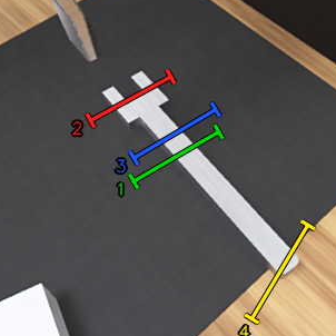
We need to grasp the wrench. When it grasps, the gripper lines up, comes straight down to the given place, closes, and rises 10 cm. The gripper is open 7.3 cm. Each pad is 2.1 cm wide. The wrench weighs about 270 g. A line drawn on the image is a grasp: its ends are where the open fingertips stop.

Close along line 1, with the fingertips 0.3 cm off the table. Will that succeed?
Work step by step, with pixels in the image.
Open fingertips: [133, 181] and [218, 131]
Way in: clear.
The fingers overlap it by 0.7 cm from their tips.
Width at the pads: 1.6 cm
Once gripped, the pads press on it head-on.
Weight: about 270 g
Center of mass: [189, 159], 0.9 cm horizontally from the middle of where it's gripped
The pads can hold that.
Answer: Yes
